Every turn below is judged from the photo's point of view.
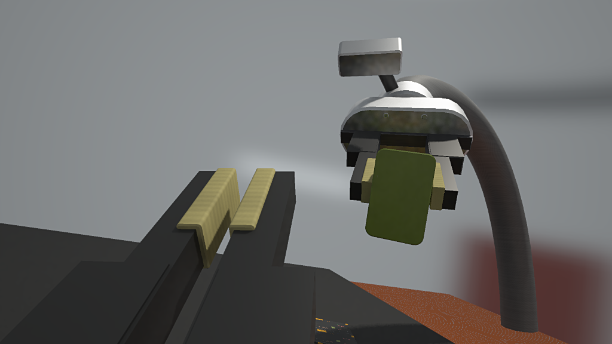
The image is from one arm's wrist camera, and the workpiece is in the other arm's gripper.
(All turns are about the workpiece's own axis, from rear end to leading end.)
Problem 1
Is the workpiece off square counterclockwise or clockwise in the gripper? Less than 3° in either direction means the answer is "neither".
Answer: clockwise
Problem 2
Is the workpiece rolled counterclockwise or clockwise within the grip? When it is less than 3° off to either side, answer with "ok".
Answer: clockwise
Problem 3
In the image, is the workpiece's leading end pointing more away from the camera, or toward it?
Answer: toward
